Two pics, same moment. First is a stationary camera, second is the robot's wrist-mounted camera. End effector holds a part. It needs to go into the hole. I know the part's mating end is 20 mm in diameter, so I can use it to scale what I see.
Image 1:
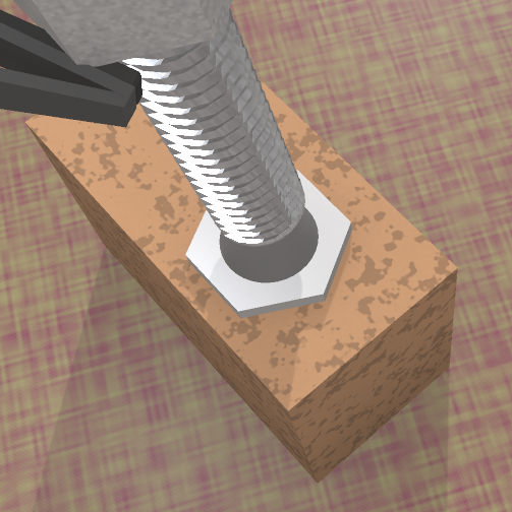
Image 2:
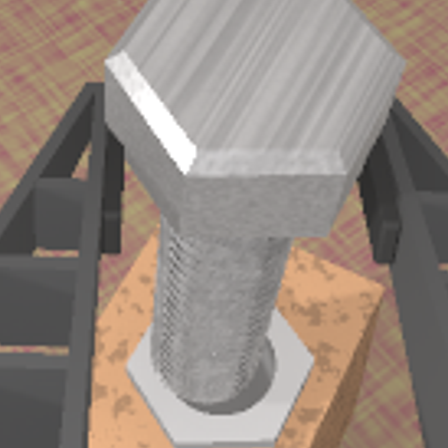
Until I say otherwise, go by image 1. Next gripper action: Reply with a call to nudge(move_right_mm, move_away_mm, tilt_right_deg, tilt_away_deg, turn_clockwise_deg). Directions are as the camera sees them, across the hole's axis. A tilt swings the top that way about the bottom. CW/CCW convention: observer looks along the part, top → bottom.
nudge(-0.1, -3.6, 5, 1, 0)
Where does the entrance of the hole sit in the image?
(269, 238)
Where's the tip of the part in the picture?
(259, 205)
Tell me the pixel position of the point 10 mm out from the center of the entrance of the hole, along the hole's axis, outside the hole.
(262, 215)
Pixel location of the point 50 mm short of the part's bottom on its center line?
(186, 63)
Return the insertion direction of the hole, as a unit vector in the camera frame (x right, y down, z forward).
[-0.01, 0.41, 0.91]
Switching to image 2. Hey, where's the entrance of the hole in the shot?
(220, 362)
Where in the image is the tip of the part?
(204, 353)
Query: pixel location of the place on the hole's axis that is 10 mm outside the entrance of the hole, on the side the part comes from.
(220, 337)
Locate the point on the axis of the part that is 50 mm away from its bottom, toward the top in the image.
(228, 218)
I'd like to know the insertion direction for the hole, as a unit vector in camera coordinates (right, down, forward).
[0.03, 0.62, 0.78]
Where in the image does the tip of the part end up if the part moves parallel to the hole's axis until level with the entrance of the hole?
(204, 372)
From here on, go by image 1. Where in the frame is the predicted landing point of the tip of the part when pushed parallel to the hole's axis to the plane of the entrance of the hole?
(265, 223)
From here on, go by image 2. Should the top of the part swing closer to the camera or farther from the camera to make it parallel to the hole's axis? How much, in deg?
Farther, 3 degrees
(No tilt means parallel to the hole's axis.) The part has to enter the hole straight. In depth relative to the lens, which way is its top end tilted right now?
Toward the lens
